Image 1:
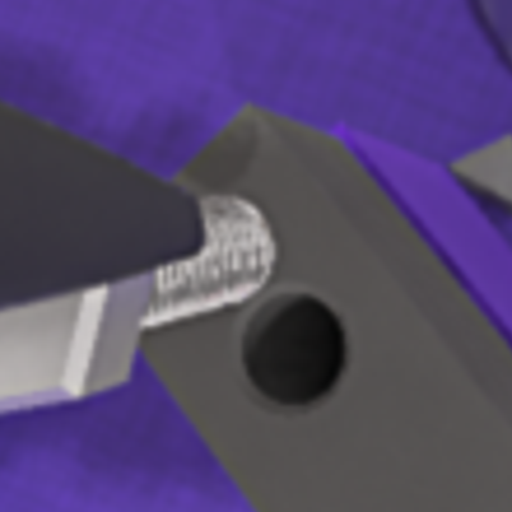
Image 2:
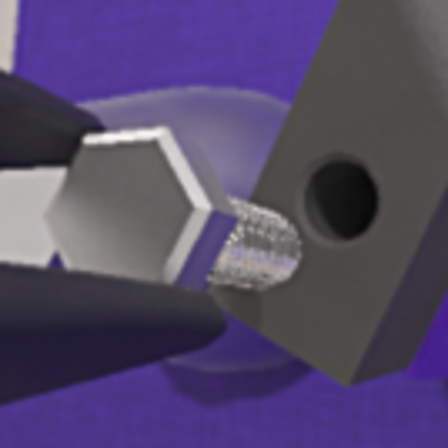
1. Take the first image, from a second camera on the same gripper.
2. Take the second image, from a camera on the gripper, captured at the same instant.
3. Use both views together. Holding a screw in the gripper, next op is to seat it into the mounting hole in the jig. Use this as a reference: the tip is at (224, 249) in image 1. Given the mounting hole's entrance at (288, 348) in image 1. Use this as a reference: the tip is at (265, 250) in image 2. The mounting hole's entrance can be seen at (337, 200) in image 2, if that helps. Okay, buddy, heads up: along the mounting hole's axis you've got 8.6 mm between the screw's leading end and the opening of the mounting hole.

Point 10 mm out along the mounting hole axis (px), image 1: (251, 347)

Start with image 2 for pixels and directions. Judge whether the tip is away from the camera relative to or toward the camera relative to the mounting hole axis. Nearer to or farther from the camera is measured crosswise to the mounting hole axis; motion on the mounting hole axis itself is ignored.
Away

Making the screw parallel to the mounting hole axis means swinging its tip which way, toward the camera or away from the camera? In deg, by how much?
Toward, 7°

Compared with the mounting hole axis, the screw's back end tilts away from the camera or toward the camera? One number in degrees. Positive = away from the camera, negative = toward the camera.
-7
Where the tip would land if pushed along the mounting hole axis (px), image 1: (257, 254)
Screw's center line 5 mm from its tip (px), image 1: (206, 252)
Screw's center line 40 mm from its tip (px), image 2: (149, 220)
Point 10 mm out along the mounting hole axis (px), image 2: (310, 198)
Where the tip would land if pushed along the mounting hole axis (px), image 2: (289, 250)
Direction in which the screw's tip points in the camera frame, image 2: [0.38, 0.08, 0.92]

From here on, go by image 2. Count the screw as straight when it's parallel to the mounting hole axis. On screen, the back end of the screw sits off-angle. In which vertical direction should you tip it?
Down

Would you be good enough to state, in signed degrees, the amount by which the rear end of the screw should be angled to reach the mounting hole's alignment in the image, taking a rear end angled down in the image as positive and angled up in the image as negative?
+6°
